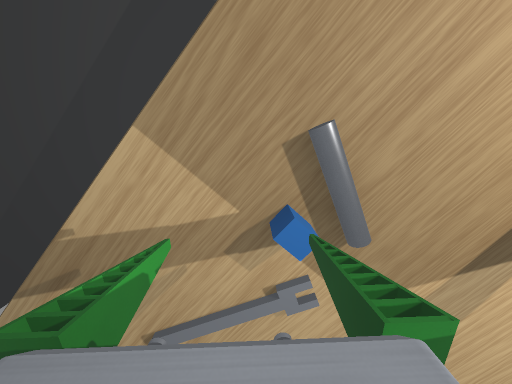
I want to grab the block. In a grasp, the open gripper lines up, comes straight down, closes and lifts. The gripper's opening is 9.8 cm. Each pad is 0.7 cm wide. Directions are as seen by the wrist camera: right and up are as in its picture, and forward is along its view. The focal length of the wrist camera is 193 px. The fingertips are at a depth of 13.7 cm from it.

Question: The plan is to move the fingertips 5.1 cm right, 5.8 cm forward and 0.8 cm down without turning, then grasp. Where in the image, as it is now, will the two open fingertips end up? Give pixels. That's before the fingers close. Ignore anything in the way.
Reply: (246, 236) and (343, 233)

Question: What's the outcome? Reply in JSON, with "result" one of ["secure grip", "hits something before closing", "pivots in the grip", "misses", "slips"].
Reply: {"result": "secure grip"}

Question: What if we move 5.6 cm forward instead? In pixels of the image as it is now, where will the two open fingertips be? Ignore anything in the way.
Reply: (195, 228) and (293, 225)

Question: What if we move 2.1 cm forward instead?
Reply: (181, 236) and (302, 232)

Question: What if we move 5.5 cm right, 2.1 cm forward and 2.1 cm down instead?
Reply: (249, 262) and (369, 258)

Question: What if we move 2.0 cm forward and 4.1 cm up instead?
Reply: (181, 185) and (302, 182)

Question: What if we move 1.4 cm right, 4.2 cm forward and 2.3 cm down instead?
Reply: (206, 256) and (312, 252)

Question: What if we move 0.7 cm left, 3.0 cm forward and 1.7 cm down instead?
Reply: (177, 254) and (291, 250)

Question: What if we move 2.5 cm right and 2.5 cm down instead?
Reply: (206, 278) and (344, 273)

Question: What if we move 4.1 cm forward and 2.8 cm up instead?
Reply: (190, 201) and (297, 197)
